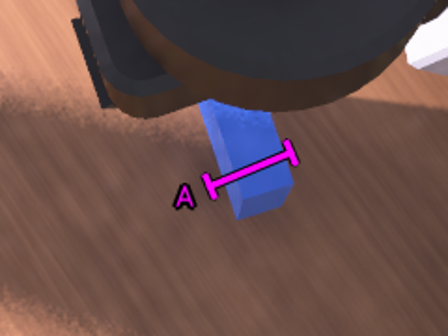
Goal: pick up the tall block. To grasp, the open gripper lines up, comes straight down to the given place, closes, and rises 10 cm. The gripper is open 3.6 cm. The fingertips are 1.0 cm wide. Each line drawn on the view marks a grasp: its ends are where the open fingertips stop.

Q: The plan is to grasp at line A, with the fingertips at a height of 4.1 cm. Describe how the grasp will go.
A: It's held firmly, and lifts cleanly.
